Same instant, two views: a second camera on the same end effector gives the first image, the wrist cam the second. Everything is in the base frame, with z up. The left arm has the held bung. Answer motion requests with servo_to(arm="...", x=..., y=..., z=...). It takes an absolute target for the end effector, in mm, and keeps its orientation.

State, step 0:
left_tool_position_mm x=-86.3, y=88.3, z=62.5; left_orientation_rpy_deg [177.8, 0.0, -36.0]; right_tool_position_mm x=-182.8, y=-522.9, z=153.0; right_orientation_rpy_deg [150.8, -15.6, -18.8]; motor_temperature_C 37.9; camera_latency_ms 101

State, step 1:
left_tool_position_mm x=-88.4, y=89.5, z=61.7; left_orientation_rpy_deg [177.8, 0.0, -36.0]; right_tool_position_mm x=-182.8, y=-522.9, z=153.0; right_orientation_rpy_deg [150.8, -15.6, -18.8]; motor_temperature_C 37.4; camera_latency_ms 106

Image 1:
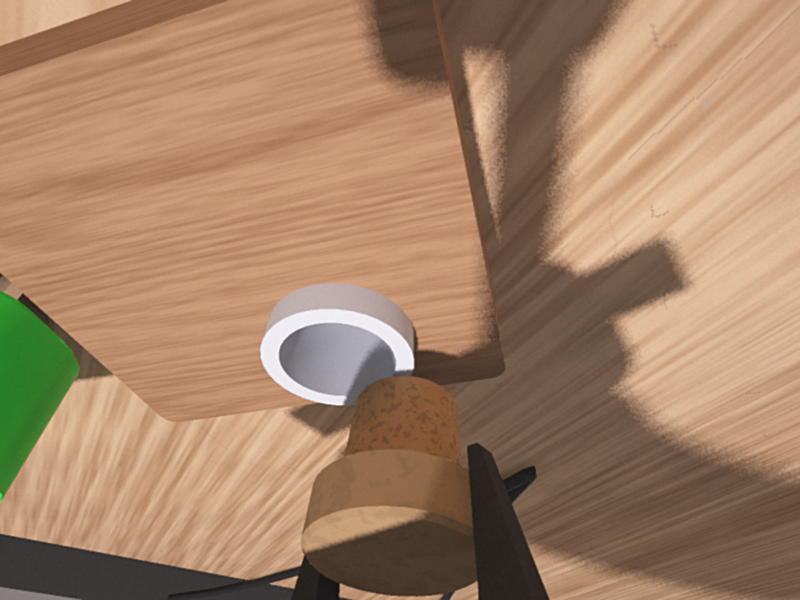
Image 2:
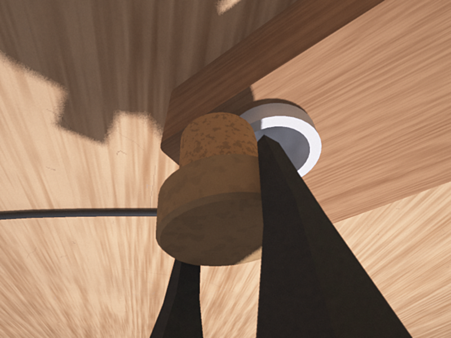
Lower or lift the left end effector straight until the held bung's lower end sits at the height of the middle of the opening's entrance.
servo_to(arm="left", x=-88.4, y=89.5, z=59.4)
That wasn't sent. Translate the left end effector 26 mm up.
servo_to(arm="left", x=-88.4, y=89.5, z=87.7)
